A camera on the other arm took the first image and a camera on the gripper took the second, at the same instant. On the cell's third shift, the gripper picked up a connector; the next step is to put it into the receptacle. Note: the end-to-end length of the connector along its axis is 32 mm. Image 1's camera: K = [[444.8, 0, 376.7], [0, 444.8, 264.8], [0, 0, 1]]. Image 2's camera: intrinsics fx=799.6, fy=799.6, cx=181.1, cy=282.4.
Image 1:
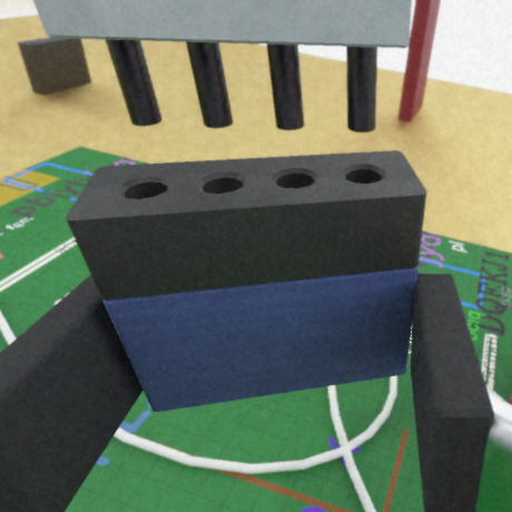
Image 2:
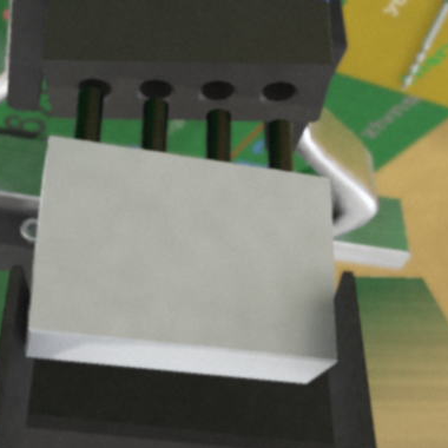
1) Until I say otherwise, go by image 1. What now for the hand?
Turn the connector 13 degrees anticlockwise, as seen from its tail end. Shift the connector 3 mm toward the viewer. Then guide it straight in.
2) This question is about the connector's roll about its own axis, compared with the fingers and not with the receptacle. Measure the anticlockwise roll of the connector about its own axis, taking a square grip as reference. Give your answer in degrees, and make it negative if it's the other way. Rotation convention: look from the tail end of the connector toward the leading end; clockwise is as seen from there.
-13
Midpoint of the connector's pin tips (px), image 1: [254, 124]
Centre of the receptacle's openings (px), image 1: [259, 179]
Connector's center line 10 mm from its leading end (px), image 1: [239, 23]
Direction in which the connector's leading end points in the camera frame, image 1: [-0.02, 0.79, 0.61]
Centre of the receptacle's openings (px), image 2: [186, 92]
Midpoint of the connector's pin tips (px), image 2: [187, 110]
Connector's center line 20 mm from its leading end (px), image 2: [183, 258]
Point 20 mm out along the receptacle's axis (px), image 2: [184, 230]
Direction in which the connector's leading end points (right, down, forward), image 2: [0.03, -0.92, 0.38]
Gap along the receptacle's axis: 5 mm
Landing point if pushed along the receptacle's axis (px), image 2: [188, 76]
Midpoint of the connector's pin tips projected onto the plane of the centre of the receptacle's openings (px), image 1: [260, 167]
